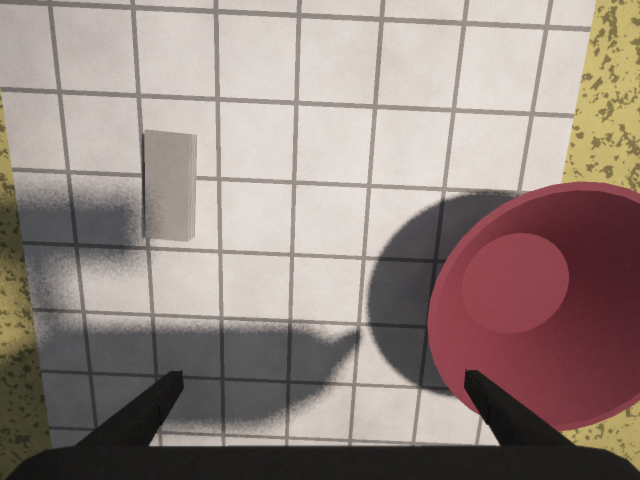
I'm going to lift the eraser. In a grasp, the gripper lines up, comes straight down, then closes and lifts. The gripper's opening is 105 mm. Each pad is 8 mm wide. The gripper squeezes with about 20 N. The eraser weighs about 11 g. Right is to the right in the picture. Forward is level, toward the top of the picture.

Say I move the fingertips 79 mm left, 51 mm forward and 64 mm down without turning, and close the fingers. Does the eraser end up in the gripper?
Yes
